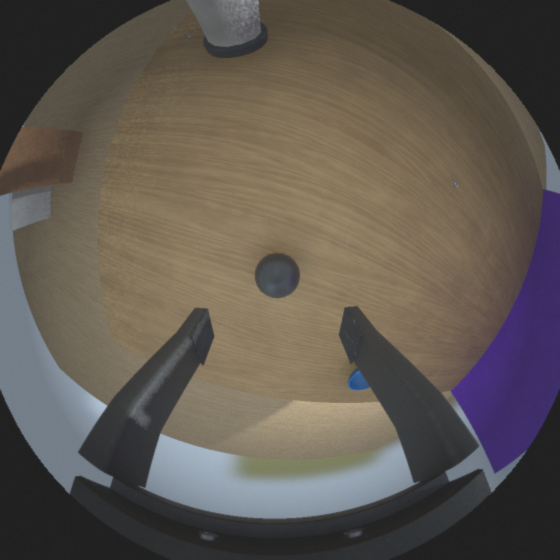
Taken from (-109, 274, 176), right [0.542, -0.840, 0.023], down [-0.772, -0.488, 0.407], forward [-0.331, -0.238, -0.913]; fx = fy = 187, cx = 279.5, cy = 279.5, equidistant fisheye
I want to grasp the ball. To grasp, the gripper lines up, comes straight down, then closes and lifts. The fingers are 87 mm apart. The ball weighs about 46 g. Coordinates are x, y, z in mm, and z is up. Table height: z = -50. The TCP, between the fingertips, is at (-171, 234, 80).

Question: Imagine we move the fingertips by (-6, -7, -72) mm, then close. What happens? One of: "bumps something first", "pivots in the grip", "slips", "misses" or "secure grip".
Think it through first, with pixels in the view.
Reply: Open fingertips: (235, 287) and (320, 286)
Their height above the table: 58 mm
Way in: clear.
Between the pads: nothing. They close 5 mm short of it.
Answer: misses
